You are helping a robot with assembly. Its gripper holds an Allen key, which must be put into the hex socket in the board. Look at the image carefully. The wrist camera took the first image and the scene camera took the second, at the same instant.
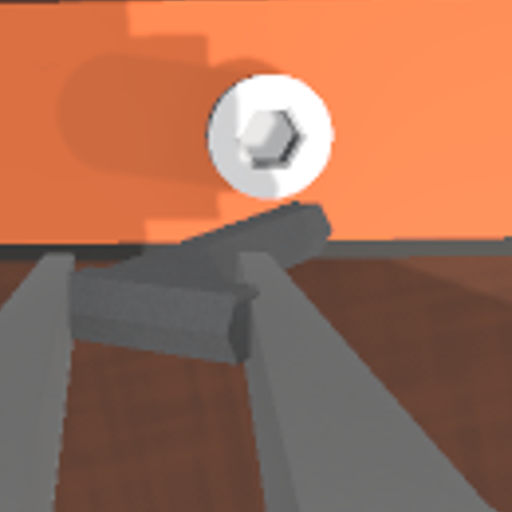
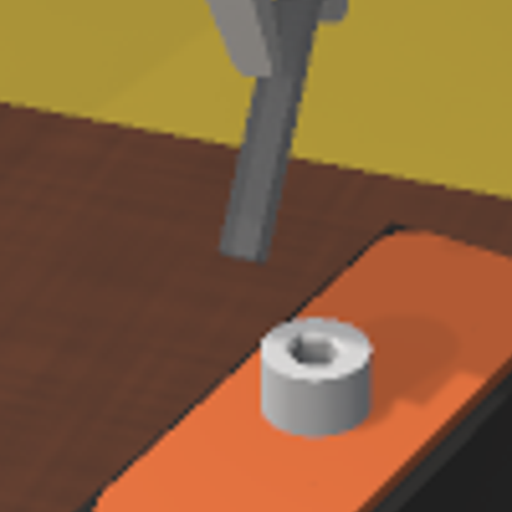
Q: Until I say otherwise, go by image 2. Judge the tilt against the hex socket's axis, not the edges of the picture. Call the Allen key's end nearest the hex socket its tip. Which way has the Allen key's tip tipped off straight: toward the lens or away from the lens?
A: Toward the lens, by 31°.
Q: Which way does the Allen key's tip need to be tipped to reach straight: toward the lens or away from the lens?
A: Away from the lens, by 31°.
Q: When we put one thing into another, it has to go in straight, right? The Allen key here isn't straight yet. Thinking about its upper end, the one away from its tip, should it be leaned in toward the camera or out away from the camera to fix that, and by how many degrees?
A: In toward the camera, 31 degrees.
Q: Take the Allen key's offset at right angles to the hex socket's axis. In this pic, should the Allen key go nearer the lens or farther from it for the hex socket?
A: Nearer
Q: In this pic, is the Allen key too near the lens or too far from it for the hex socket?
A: Too far
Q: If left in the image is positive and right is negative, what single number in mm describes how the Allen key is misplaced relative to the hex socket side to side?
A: +9.6 mm
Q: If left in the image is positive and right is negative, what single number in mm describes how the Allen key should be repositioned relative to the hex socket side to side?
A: -9.6 mm
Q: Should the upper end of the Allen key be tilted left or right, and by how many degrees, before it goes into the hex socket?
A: Left, 14 degrees
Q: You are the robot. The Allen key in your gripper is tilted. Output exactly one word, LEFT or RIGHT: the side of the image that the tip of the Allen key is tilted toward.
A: LEFT
